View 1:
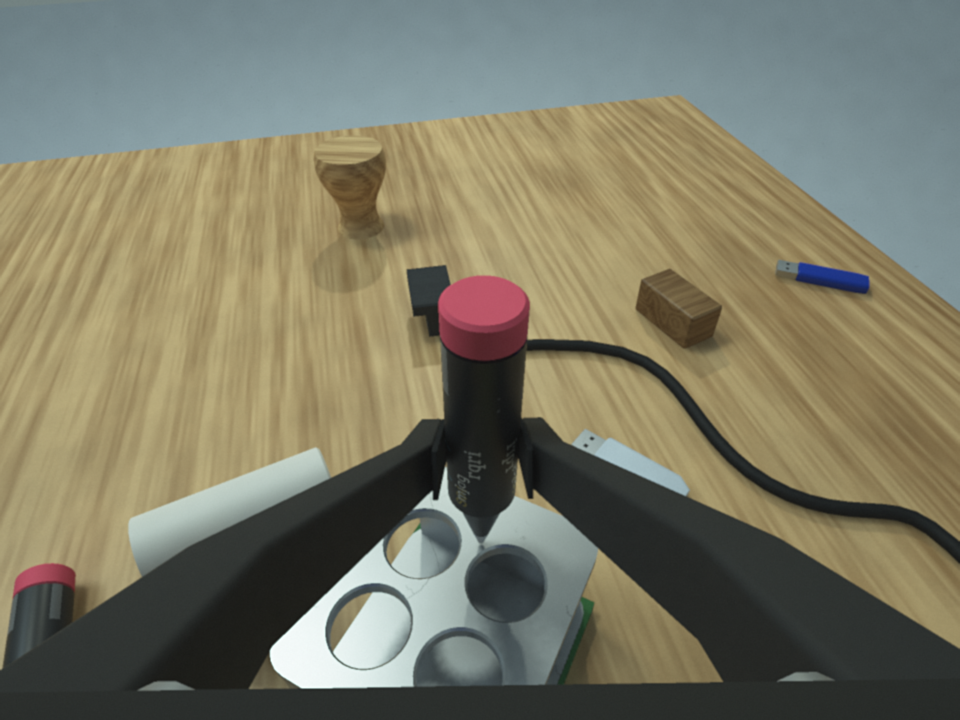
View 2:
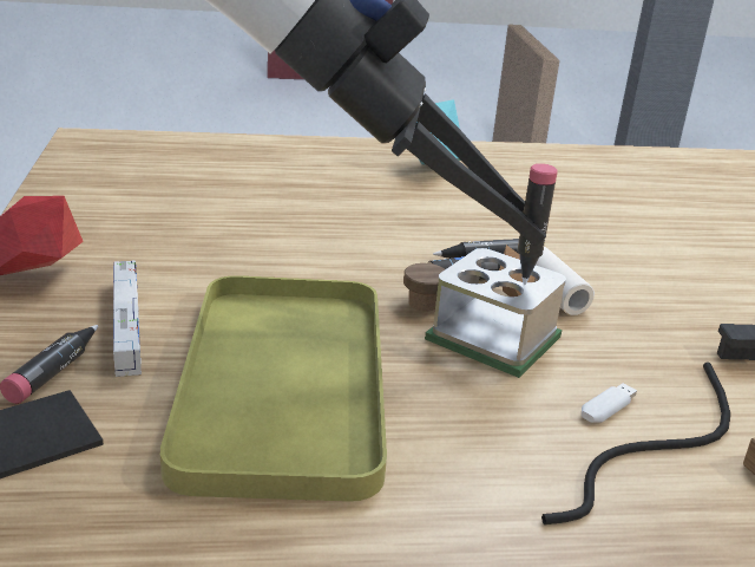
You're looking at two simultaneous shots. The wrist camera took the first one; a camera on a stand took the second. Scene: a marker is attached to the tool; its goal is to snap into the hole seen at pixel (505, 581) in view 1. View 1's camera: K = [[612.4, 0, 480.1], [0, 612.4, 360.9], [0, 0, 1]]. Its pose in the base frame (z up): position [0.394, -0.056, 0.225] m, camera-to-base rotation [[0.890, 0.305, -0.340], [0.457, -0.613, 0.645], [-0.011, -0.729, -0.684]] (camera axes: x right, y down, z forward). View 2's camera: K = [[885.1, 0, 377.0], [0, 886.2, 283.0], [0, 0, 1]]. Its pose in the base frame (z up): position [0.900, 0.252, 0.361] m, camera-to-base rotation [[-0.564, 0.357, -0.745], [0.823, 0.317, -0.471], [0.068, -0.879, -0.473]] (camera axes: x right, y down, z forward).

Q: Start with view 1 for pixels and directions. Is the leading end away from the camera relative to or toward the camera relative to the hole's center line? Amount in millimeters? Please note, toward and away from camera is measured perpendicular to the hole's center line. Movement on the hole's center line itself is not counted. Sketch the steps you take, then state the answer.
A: View 1: leading end at (480,540), hole at (505,581)
View 2: leading end at (524,284), hole at (507,288)
Let g be the gap along the axis, d the offset away from view 1's camera, and s the offset to the right in view 1
s ≈ -7.6 mm
In view 1 it looks 11.4 mm out along the axis: 0.45 g + 0.89 d + 0.04 s = 11.4
In view 2 it looks 5.0 mm out along the axis: 0.89 g + 0.03 d - 0.46 s = 5.0
Solving: g = 1.3 mm, d = 12.5 mm
Answer: 12.5 mm away

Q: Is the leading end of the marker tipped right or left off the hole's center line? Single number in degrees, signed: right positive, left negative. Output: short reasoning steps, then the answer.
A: Leading end at (480,540)
50 mm back along its center line: (482,435)
If it were straight, that would be at (478,436)
The difference has a component of 3.6 px right
At about 3.97 px/mm, that's 3.6 / 3.97 = 0.9 mm
Its upper end leans asin(0.9 / 50) = 1° that way, so its leading end points left
Answer: -1

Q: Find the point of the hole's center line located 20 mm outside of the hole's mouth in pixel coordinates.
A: (507,546)

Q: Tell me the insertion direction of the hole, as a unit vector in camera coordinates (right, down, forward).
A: [0.01, 0.73, 0.68]

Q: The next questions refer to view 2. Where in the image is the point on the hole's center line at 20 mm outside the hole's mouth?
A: (510,264)

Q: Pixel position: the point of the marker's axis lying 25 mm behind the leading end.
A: (529,254)

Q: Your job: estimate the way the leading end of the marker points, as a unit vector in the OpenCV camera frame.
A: [-0.07, 0.87, 0.49]

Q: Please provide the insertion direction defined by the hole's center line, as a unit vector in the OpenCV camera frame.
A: [-0.07, 0.88, 0.47]

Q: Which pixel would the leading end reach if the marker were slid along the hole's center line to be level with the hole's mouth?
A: (524,286)

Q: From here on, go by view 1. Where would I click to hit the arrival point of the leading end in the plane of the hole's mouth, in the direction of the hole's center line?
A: (480,543)

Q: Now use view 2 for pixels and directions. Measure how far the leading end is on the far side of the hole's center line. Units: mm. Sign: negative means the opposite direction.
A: 8.4

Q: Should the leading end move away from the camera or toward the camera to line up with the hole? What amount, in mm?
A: 8.4 mm toward

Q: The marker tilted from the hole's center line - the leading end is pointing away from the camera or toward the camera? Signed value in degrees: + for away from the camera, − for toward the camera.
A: 1
